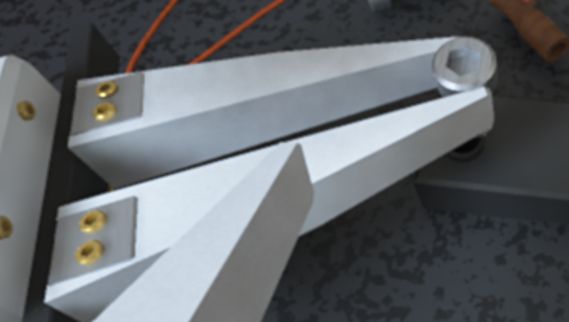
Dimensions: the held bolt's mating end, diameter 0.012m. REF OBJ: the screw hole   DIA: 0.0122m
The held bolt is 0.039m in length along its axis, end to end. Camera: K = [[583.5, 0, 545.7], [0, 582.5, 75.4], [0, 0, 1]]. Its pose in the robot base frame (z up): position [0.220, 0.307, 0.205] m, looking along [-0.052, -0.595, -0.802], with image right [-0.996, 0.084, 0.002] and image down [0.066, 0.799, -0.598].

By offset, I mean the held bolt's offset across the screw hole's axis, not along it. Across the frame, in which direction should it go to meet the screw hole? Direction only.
left
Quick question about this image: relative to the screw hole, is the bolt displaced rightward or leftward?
It's displaced rightward.
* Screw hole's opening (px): [463, 138]
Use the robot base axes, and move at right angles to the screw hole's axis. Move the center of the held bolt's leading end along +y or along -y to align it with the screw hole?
+y
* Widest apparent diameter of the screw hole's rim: 35 px
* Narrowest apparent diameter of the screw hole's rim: 29 px
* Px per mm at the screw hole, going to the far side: 2.4
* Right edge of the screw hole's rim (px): [480, 135]
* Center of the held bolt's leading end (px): [476, 122]
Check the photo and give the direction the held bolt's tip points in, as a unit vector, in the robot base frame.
[-0.01, -0.08, -1.00]
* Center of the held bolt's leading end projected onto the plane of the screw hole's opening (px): [478, 134]
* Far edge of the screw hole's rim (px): [460, 124]
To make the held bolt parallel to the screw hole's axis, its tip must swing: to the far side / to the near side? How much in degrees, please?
5 degrees to the near side
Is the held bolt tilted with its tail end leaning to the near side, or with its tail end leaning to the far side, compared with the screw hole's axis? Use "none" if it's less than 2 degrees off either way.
Near side
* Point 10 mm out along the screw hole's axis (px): [460, 123]
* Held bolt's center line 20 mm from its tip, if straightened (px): [470, 88]
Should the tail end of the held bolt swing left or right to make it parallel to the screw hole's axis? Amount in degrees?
1 degree right
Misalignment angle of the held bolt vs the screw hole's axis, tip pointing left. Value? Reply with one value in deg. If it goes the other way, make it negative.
-1
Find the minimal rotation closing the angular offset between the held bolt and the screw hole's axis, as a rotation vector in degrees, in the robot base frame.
[5, 0, 0]
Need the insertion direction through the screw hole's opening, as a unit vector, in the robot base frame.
[0.00, 0.00, -1.00]
